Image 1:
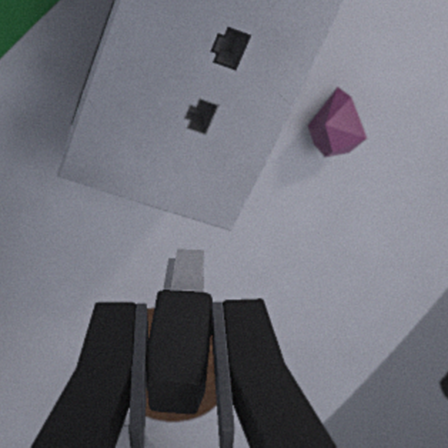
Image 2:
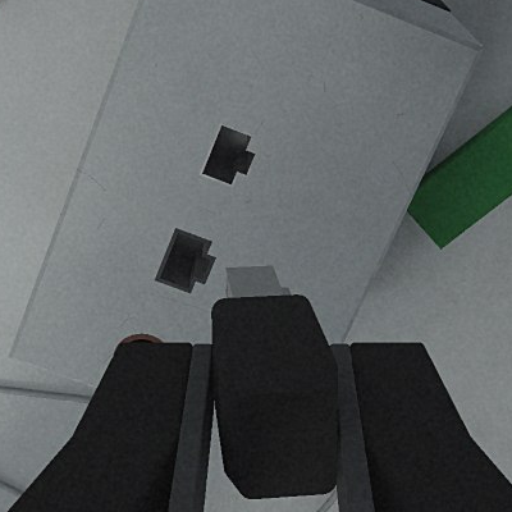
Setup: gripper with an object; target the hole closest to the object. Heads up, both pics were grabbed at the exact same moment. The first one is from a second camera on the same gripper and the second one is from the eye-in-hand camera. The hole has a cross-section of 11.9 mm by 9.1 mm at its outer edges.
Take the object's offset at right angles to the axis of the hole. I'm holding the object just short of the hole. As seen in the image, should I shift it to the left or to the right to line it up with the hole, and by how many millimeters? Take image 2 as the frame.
To the left, 6 mm
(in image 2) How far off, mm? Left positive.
-6 mm
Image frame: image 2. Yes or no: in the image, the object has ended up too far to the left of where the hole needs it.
No
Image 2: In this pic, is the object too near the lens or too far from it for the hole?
Too near
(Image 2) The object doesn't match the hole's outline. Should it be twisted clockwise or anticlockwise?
clockwise
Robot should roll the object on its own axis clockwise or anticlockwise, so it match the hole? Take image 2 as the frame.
clockwise
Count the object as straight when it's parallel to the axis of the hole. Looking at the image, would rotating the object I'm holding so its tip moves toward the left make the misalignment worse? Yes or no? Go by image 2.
Yes
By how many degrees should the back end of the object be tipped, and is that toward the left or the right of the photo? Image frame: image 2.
6°, toward the left.
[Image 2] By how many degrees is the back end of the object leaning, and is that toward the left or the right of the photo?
6°, toward the right.
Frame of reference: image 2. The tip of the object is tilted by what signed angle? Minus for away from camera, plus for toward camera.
-6°
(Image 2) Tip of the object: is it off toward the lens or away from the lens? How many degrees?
Away from the lens, 6°
